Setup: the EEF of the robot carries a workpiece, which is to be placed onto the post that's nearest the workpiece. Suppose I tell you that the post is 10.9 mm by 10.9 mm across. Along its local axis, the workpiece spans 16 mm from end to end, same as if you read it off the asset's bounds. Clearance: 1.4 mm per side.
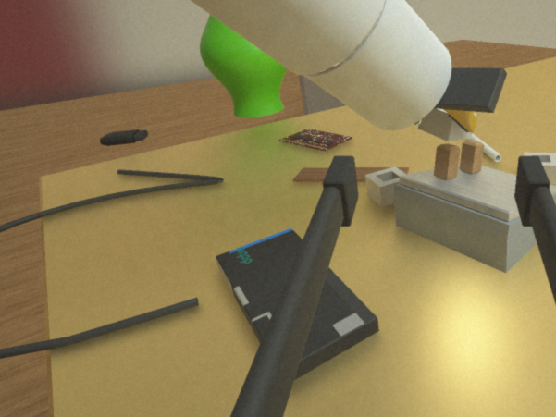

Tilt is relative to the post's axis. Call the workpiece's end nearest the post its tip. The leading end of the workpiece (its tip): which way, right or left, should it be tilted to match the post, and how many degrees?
Right, 6.1°
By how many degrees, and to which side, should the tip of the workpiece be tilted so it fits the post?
6.1° to the right
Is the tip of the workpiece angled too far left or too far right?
Too far left
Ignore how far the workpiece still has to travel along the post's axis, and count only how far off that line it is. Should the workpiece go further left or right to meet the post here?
right
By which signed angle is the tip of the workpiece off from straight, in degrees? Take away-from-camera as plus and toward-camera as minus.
+4.6°
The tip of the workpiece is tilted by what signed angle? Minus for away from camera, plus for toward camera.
-4.6°
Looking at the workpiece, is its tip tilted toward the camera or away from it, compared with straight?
away
